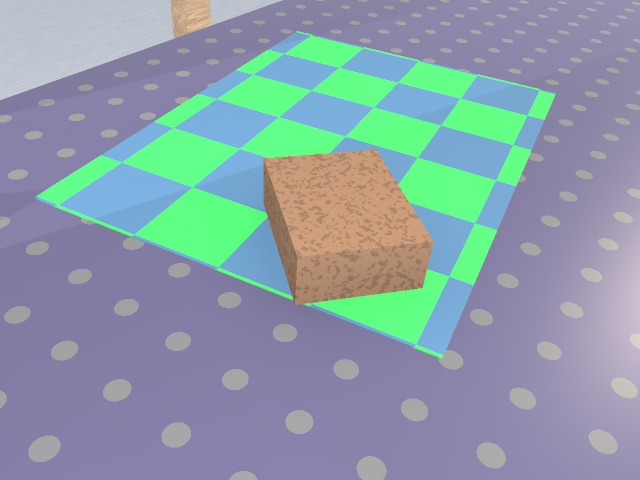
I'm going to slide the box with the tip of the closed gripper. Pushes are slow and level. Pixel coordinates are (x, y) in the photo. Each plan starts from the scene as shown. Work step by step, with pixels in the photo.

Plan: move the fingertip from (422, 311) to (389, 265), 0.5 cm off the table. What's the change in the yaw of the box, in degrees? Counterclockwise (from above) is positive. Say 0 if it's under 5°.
Center of mass: (339, 220)
Looking along the push, its line passes 1.3 cm right of the center of mass.
Pushing on the right turns it counterclockwise.
Answer: 10

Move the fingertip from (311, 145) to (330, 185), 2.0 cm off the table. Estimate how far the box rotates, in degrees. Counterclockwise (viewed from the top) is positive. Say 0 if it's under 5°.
Center of mass: (339, 220)
The line of the push goes through the center of mass.
That leaves almost no lever to turn it.
Answer: 0
